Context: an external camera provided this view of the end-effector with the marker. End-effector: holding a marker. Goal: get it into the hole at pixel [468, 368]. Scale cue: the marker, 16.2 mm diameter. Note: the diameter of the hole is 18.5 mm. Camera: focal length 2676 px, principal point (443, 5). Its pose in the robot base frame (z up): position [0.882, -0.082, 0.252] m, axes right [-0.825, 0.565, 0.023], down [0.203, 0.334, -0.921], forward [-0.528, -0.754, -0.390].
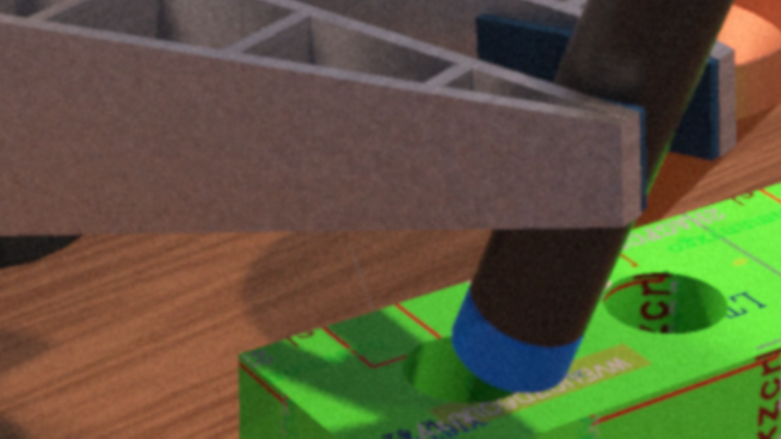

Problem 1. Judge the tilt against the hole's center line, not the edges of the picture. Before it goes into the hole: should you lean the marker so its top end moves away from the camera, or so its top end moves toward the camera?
away
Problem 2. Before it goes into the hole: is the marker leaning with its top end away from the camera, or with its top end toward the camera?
toward
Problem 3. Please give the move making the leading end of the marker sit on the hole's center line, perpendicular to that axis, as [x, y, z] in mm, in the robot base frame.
[-8.0, -19.7, 0.0]
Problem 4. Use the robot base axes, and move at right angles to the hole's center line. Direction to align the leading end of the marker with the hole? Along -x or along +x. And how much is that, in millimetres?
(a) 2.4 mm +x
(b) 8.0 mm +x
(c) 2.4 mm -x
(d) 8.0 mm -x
d
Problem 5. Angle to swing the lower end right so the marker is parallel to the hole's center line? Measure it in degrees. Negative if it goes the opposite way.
16
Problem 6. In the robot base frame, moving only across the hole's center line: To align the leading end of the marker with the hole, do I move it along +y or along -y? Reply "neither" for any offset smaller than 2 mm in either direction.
-y
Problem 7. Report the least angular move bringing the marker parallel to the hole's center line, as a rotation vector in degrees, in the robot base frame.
[18, 7, 0]
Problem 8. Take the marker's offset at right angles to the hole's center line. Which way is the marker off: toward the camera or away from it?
Toward the camera, 20.6 mm.
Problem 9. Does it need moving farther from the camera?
Yes.
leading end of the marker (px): (507, 354)
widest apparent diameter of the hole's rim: 132 px
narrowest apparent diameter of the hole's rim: 68 px
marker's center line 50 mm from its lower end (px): (635, 56)
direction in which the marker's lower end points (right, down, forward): [-0.29, 0.79, 0.54]
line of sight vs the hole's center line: 59°
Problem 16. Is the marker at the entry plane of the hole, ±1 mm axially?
no
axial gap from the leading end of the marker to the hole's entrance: 14.6 mm
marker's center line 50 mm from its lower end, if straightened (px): (521, 1)
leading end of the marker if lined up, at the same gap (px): (471, 276)
